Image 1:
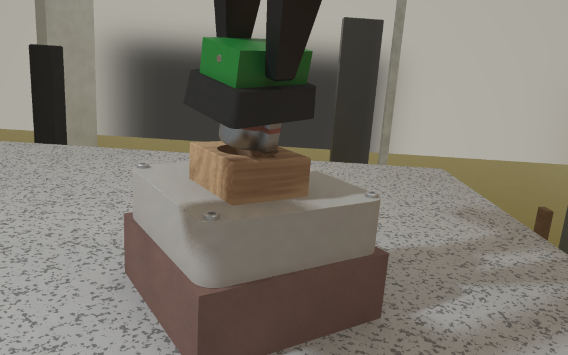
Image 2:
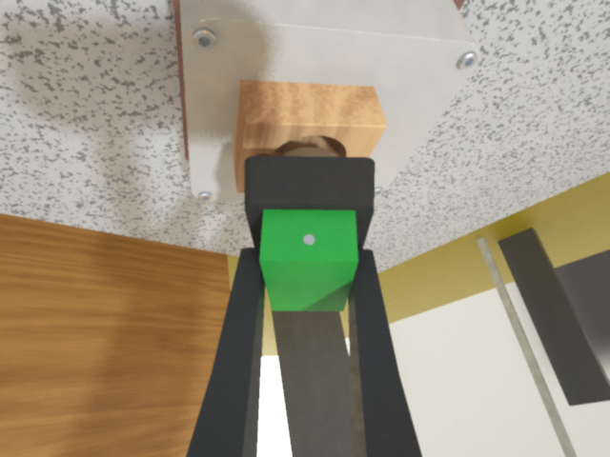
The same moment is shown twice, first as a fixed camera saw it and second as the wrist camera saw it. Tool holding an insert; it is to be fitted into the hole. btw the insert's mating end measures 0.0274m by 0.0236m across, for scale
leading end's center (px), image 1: [246, 140]
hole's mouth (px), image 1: [248, 149]
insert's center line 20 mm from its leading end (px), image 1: [252, 94]
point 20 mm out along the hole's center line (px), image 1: [250, 102]
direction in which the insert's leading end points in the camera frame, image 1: [-0.16, 0.90, 0.40]
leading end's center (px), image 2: [309, 170]
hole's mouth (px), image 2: [307, 162]
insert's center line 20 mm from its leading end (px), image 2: [308, 224]
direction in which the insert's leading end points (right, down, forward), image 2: [0.01, -0.87, 0.49]
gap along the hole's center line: 4.1 mm
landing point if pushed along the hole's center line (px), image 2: [307, 159]
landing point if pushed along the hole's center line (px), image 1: [245, 149]
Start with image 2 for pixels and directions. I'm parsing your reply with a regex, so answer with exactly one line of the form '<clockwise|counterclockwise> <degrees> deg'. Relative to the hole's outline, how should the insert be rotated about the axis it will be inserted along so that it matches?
clockwise 13 deg
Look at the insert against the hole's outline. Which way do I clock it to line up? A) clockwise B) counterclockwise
A
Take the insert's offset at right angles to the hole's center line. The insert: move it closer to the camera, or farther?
Farther
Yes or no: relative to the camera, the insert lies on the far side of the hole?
No
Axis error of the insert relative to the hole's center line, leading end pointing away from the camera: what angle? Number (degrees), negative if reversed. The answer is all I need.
+4
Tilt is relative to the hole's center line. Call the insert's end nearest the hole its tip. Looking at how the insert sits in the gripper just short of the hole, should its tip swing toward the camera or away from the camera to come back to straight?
Its tip should swing 4° toward the camera.
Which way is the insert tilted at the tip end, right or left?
Right
